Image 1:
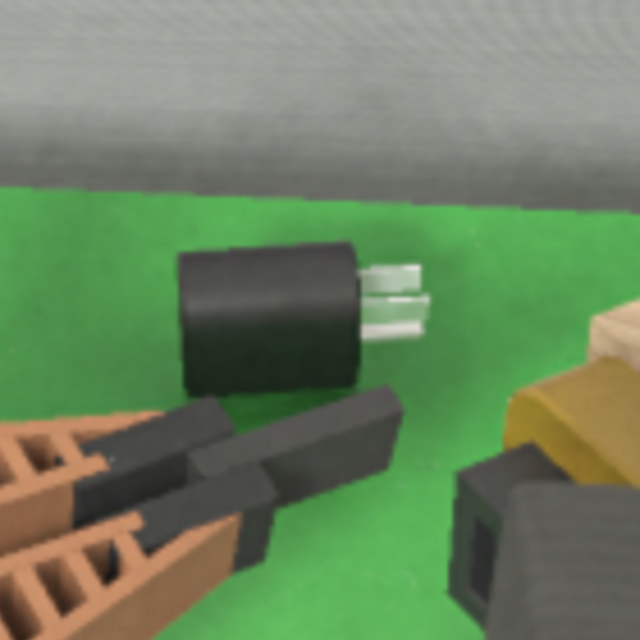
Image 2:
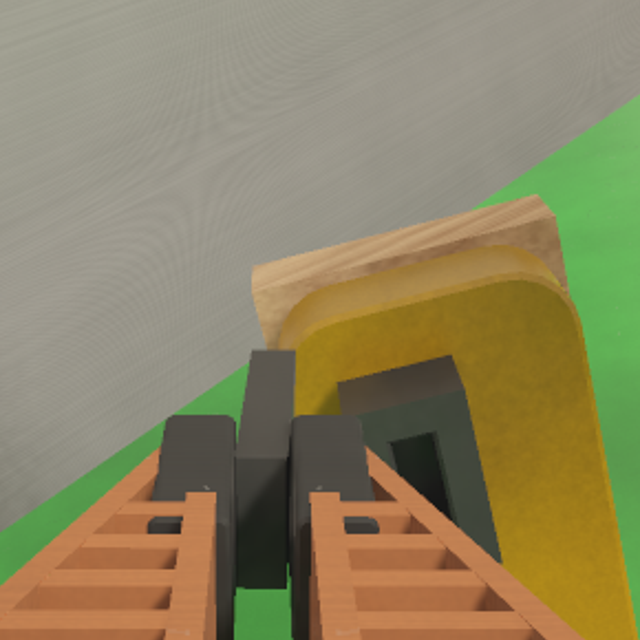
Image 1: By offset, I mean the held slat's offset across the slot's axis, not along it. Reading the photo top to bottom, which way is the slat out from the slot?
Toward the top
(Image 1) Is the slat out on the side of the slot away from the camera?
No
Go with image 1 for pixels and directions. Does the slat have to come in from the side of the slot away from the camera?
No
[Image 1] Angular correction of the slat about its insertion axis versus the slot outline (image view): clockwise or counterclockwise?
counterclockwise
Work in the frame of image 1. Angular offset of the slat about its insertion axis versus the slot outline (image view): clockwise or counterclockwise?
clockwise
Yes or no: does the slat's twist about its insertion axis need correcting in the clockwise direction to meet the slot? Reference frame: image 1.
No
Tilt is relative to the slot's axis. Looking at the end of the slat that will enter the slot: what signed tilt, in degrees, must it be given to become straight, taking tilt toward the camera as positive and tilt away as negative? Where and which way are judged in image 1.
-2°
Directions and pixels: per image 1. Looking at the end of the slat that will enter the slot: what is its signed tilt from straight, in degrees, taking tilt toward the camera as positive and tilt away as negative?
2°
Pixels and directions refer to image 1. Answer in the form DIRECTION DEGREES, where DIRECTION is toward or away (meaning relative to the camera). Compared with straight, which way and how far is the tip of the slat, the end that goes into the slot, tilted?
toward 2
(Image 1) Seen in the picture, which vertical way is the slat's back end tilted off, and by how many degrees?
Up, 2°
